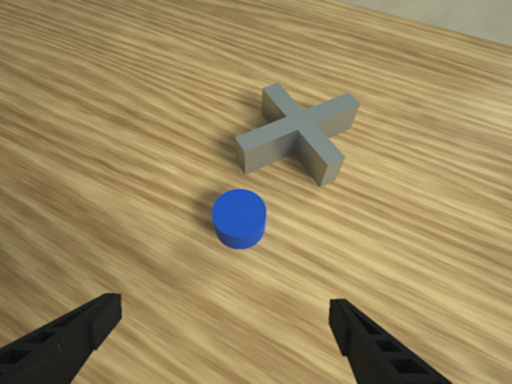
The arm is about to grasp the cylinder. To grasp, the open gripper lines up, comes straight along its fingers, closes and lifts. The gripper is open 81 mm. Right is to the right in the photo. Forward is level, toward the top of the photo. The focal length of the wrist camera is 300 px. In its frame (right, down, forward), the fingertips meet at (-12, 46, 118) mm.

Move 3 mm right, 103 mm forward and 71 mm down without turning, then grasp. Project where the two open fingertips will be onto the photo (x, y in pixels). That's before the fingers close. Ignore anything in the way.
(190, 185) and (294, 187)

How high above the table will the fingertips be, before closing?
34 mm

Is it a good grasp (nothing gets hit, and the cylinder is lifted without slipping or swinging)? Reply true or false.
false
